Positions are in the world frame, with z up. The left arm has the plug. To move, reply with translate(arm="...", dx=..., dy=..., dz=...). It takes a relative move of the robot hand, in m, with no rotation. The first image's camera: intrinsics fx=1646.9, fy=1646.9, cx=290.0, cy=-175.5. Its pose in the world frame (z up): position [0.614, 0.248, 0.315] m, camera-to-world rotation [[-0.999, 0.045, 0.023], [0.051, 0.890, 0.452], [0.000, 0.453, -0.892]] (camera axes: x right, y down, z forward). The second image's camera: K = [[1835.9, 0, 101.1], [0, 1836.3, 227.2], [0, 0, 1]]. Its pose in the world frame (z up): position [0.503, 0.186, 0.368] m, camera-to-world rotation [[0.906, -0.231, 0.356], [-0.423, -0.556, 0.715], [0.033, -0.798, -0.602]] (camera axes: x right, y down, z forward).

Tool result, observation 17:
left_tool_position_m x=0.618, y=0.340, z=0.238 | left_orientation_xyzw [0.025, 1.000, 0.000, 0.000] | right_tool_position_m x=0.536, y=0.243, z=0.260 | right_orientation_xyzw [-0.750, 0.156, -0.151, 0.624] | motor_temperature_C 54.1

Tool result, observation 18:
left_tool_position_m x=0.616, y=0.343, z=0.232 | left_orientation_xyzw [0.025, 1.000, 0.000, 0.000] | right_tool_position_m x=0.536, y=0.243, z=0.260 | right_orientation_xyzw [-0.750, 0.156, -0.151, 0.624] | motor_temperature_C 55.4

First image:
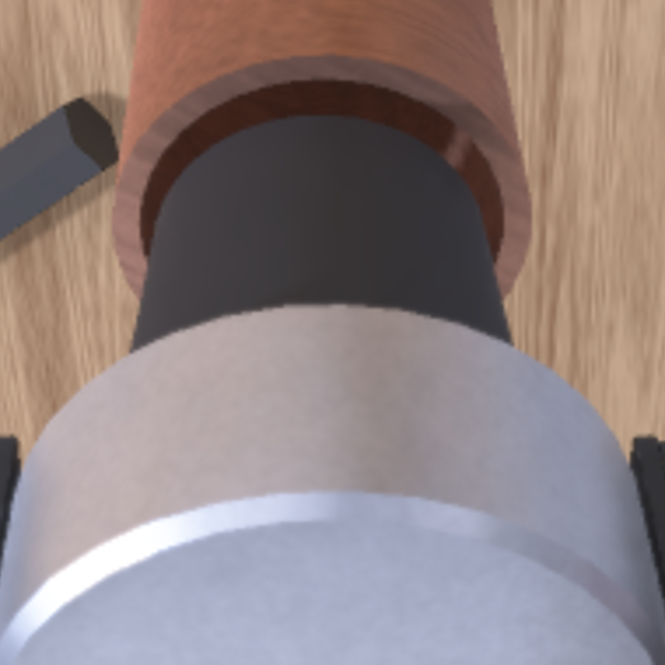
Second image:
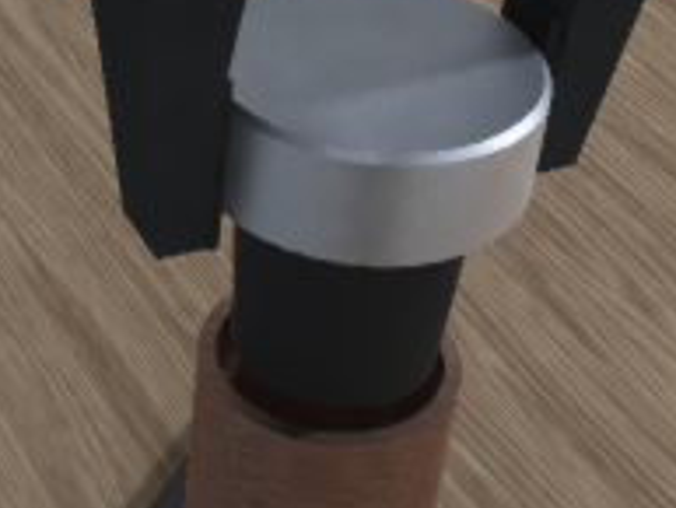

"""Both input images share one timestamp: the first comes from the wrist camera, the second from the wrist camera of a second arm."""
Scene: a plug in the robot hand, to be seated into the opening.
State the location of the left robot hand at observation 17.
x=0.618, y=0.340, z=0.238
